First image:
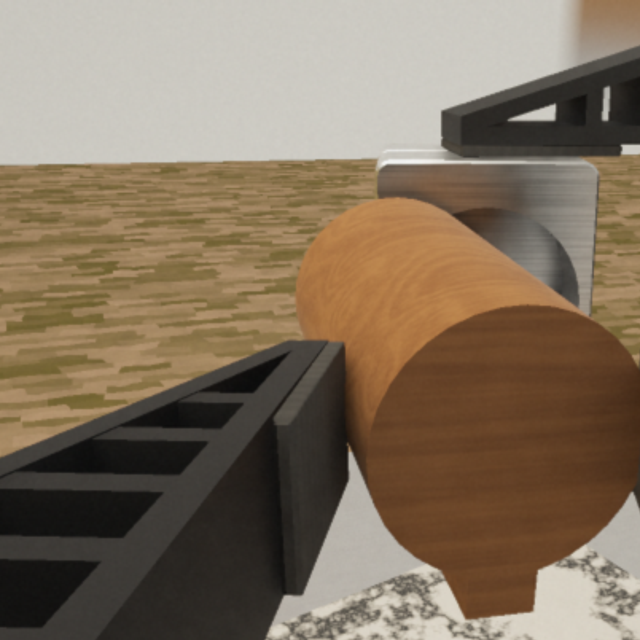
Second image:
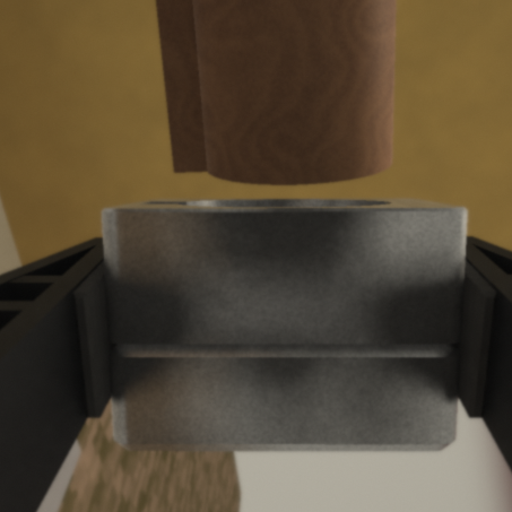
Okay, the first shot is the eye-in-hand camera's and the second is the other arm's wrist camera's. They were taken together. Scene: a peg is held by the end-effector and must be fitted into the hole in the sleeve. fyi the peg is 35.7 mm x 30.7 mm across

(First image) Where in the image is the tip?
(394, 297)

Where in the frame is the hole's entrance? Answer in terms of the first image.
(486, 303)

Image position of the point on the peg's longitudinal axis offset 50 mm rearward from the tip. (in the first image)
(490, 419)

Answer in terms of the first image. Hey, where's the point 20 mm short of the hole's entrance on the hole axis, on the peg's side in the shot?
(498, 337)

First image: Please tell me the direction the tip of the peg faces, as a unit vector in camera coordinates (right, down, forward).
[-0.30, -0.39, 0.87]

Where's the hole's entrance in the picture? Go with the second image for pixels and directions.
(284, 202)

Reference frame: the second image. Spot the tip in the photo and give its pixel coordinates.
(298, 163)

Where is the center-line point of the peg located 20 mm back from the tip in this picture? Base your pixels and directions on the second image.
(294, 34)

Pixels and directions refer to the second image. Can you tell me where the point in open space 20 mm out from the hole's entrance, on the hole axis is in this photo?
(283, 58)

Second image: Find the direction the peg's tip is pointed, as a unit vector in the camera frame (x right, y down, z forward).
[0.04, 0.92, 0.39]

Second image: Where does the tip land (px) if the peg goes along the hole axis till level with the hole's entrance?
(298, 199)

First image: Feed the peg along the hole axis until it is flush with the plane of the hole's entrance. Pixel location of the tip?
(394, 288)

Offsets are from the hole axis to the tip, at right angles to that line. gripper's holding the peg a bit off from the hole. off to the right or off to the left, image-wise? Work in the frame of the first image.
to the left

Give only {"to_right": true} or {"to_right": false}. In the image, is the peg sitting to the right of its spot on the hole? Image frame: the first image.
{"to_right": false}

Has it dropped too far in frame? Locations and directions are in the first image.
No

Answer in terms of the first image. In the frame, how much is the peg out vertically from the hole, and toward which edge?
3 mm, toward the top edge

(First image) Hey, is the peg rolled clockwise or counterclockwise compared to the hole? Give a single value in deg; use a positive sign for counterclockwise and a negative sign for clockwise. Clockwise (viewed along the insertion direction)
-3

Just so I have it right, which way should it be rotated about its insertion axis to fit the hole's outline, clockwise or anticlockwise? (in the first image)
Anticlockwise

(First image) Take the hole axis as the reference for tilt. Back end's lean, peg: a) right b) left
a

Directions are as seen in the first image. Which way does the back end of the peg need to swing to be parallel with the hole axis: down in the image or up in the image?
Up

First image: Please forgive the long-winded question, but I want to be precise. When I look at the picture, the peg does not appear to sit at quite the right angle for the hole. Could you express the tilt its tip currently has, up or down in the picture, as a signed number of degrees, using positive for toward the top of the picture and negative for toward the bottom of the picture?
+2°

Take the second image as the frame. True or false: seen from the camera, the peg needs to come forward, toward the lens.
True

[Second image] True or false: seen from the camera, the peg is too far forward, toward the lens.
False
